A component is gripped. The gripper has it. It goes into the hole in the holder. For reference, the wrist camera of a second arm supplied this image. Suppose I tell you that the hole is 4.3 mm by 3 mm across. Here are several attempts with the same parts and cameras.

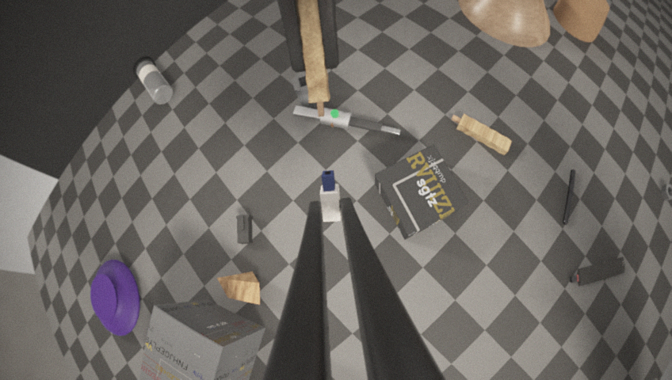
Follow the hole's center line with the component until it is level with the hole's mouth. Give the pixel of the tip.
(327, 172)

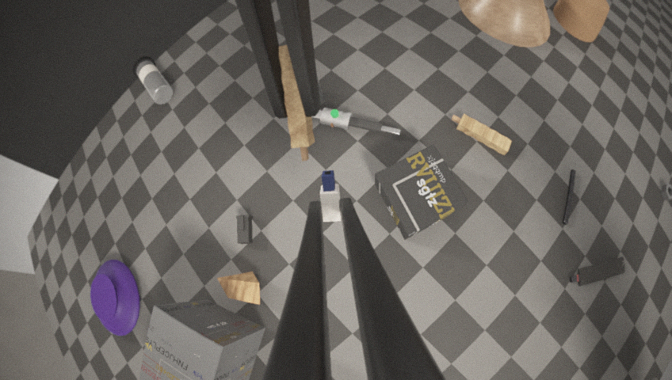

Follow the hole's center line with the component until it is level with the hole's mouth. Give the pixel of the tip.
(307, 174)

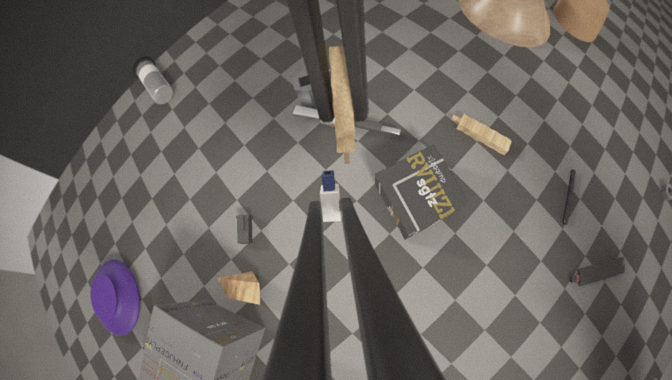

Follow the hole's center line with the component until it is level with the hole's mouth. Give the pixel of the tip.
(347, 171)

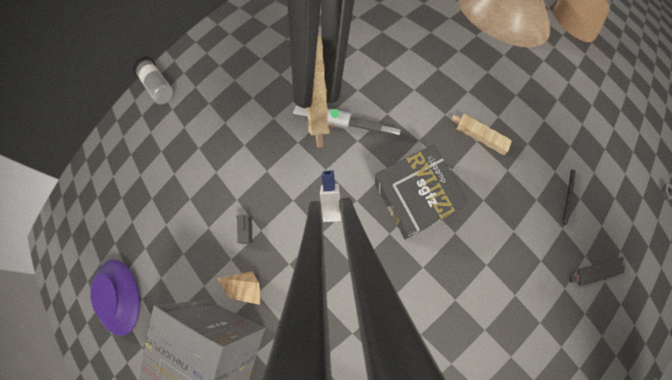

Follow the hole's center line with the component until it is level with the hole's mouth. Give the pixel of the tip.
(322, 166)
